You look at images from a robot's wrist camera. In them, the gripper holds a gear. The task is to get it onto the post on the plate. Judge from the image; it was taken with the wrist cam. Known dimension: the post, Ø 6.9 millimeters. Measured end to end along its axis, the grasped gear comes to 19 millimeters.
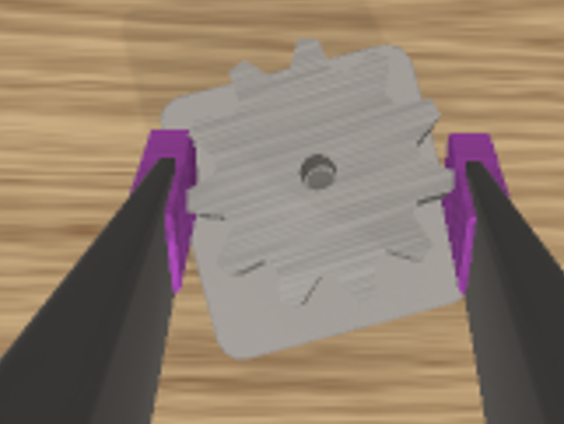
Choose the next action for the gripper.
Swing the gear's upper end 2° to the right, pivoting on its bottom. Then slide it straight on.

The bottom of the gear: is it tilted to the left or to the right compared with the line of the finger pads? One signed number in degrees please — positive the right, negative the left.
2
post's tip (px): (321, 184)
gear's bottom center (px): (321, 182)

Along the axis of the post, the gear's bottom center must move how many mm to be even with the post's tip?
Unclear when looking along the axis: probably 0 to 16 mm. A look from the side would help.
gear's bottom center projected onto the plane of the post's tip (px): (321, 184)
